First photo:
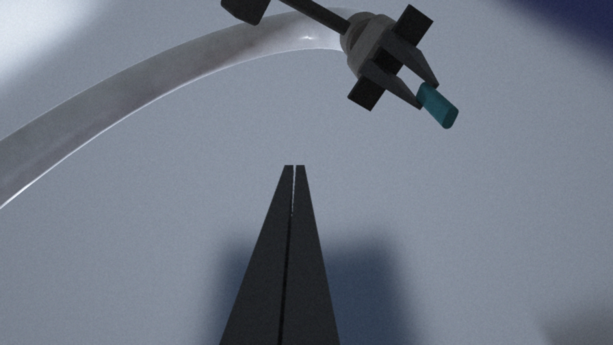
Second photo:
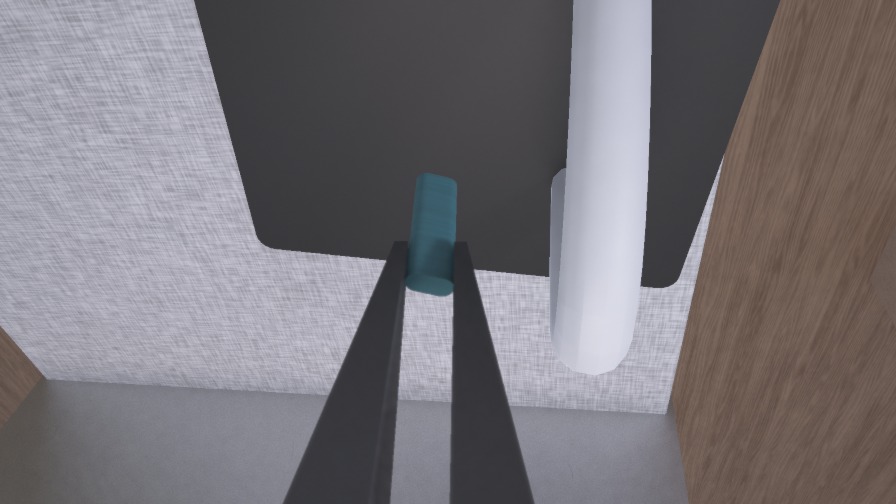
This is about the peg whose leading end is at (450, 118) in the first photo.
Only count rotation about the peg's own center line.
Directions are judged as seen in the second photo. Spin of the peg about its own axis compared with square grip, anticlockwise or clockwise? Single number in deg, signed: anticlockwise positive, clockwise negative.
-15
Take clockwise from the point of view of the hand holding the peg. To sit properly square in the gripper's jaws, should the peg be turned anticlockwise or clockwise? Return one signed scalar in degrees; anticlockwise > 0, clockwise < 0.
15
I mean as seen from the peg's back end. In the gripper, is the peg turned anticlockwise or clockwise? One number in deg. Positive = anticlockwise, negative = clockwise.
-15
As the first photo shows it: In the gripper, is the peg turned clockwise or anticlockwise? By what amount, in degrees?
anticlockwise, 15°
